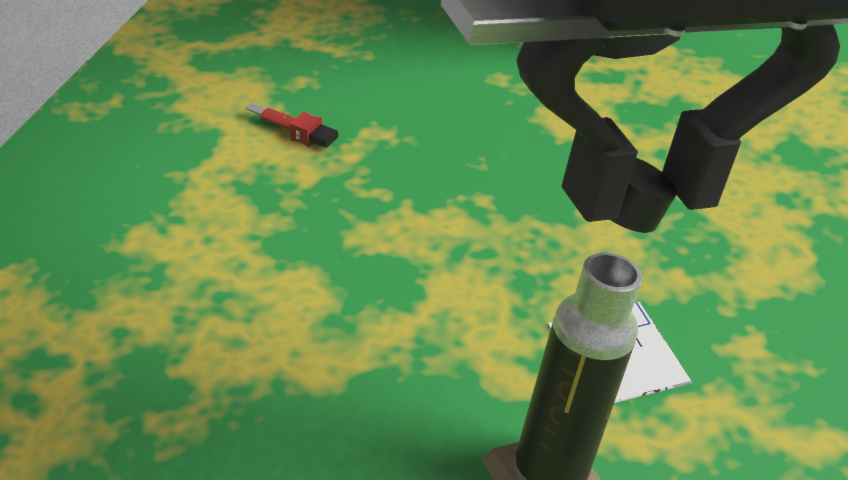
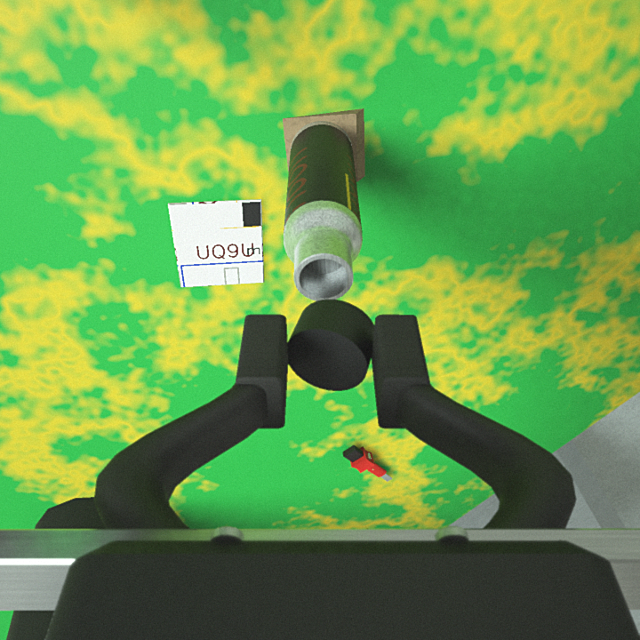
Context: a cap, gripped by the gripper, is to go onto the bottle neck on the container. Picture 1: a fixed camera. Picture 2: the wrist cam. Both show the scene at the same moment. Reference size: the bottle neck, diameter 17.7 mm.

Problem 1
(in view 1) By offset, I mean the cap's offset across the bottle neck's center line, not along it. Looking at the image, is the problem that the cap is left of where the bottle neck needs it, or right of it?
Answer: It's left of it.
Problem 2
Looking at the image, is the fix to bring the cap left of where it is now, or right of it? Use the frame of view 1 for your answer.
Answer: The fix is to bring it right.
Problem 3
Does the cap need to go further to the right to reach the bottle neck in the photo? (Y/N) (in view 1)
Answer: Y
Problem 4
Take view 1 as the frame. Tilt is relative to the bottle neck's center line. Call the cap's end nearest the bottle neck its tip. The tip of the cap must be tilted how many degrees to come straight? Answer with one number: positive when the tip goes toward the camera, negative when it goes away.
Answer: -11°
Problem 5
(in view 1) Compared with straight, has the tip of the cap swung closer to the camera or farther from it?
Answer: closer
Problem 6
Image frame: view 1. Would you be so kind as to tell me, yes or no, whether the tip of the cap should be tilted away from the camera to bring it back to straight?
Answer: Yes
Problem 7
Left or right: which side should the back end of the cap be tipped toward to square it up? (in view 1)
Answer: Left
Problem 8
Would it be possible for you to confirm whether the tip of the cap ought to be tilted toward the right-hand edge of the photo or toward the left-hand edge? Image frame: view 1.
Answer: It ought to be tilted toward the right-hand edge.
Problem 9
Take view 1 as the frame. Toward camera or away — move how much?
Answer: 2.5 mm away from the camera.
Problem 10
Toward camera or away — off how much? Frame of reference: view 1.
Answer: 2.5 mm toward the camera.
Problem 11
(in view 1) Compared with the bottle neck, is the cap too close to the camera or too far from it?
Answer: Too close
